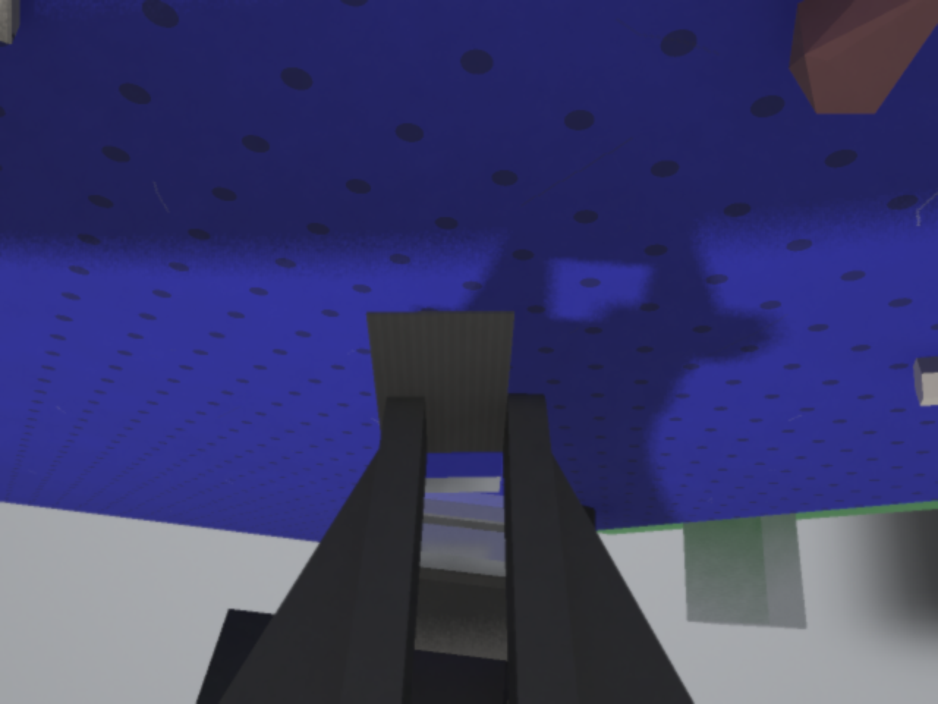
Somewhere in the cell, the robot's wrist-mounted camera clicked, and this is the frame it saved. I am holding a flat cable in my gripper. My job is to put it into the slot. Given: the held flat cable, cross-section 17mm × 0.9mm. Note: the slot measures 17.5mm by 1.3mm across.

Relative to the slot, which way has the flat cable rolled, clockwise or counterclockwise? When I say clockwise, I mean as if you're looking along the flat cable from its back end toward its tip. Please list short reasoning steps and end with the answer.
Across its tip, its midline runs from (387, 491) to (499, 489)
Matched to the slot, that would run from (388, 485) to (498, 495)
So it's rolled about 7° counterclockwise
So: counterclockwise
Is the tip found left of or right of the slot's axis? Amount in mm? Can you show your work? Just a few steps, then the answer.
Tip at (443, 490), slot at (453, 521)
Gap along the axis ≈ 8.7 mm
Pushed straight in, it lands at (441, 519)
Its miss has a component of 11.6 px left
Scale that way ≈ 6.17 px/mm
Offset = 11.6 / 6.17 = 1.9 mm
So: 1.9 mm left
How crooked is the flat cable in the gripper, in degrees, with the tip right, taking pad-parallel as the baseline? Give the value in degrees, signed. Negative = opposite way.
0
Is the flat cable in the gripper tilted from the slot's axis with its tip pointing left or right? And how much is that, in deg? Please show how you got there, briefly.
Tip at (443, 490)
30 mm back along its center line: (441, 354)
If it were straight, that would be at (452, 355)
The difference has a component of 10.9 px left
At about 8.2 px/mm, that's 10.9 / 8.2 = 1.3 mm
Its back end leans asin(1.3 / 30) = 2° that way, so its tip points right
So: 2° right
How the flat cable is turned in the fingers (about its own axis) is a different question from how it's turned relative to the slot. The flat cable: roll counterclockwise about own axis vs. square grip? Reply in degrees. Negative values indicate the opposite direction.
2
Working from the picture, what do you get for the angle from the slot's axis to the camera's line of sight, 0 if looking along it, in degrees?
30
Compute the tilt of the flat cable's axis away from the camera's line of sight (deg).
33
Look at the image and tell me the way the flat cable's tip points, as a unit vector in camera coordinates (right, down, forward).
[-0.02, 0.70, 0.72]
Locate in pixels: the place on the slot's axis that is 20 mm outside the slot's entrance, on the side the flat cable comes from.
(459, 448)
